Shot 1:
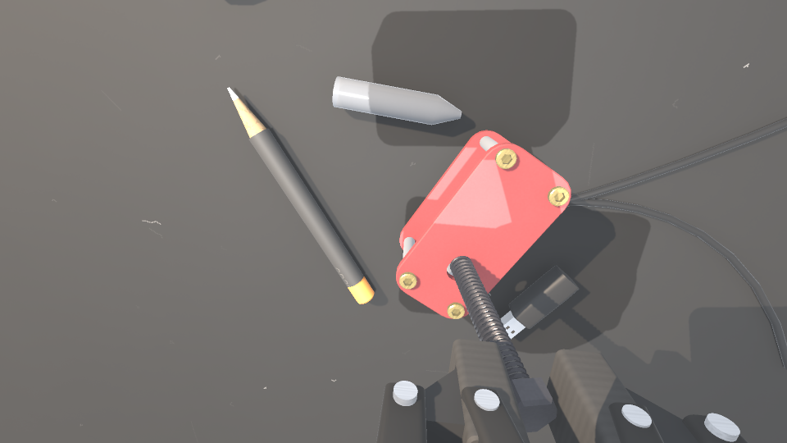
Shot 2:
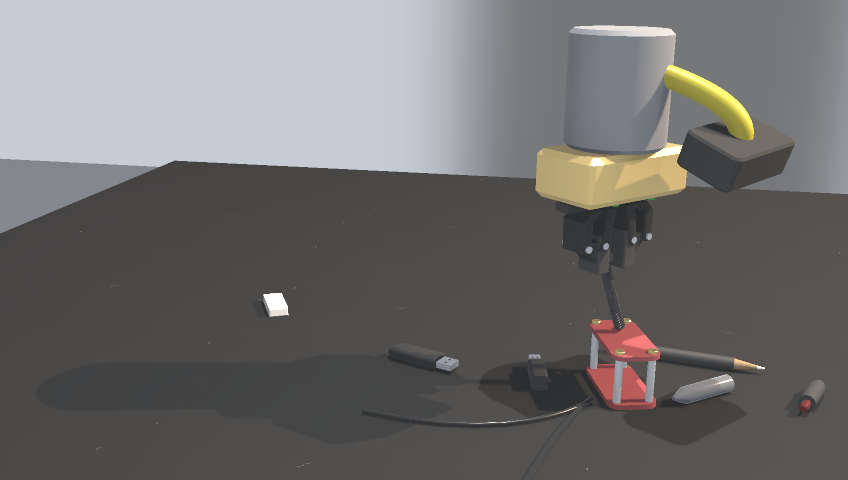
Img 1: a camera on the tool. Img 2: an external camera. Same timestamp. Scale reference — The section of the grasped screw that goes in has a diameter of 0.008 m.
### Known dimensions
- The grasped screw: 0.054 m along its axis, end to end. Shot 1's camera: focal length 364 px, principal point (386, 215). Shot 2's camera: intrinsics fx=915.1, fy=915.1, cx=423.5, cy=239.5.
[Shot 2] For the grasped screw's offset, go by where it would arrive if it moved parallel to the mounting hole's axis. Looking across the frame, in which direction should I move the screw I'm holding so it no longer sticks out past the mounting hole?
To the left.
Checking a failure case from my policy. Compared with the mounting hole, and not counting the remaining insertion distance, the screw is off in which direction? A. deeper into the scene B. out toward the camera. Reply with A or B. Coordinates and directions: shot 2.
B
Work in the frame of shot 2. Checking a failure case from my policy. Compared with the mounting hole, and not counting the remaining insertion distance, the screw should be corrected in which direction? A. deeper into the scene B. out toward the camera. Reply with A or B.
A
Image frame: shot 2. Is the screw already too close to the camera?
Yes
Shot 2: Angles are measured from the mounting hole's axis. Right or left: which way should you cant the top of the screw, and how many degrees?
Right, 16 degrees
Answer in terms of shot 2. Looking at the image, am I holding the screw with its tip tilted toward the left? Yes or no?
No
